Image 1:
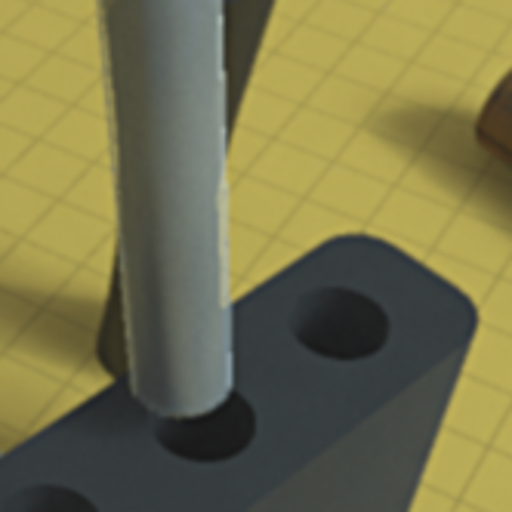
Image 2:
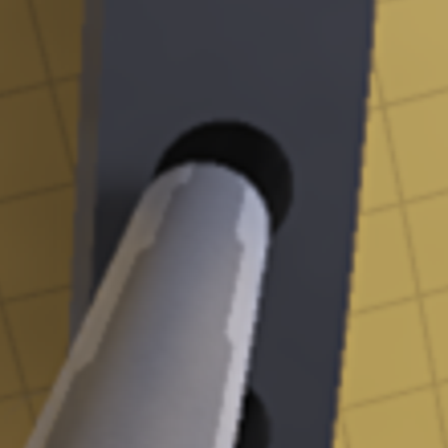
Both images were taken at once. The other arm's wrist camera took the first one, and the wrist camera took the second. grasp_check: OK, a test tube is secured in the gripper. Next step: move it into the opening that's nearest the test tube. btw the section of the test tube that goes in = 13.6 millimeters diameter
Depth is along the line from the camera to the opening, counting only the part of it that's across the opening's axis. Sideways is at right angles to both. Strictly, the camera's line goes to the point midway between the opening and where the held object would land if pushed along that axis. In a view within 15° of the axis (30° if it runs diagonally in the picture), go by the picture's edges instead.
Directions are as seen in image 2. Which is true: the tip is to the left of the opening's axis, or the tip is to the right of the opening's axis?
left
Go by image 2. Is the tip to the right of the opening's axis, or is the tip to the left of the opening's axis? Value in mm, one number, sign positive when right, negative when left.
-3.3
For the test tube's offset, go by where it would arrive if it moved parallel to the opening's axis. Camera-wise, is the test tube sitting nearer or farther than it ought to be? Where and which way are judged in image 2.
farther
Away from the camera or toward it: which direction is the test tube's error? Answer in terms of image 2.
Away from the camera.
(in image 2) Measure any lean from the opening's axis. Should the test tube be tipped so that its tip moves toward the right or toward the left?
Its tip should move toward the left.
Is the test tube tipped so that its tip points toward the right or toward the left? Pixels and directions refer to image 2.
Its tip points toward the right.
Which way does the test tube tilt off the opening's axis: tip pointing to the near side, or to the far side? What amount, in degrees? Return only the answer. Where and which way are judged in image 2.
far side, 4°
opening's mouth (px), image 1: (202, 420)
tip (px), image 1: (181, 387)
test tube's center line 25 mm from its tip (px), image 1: (172, 235)
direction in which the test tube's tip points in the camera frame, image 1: [0.11, 0.72, 0.68]
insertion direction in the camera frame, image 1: [-0.02, 0.62, 0.78]
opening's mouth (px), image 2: (222, 189)
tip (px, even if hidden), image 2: (202, 225)
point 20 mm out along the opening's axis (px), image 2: (247, 251)
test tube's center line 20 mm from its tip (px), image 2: (181, 292)
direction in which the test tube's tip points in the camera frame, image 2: [0.19, -0.16, 0.97]
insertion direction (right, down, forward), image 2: [0.00, -0.18, 0.98]
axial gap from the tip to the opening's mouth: 6.1 mm
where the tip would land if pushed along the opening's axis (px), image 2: (196, 207)
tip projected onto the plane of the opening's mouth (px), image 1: (177, 416)
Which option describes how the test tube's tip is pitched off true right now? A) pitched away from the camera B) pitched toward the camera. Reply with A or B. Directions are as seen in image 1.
B
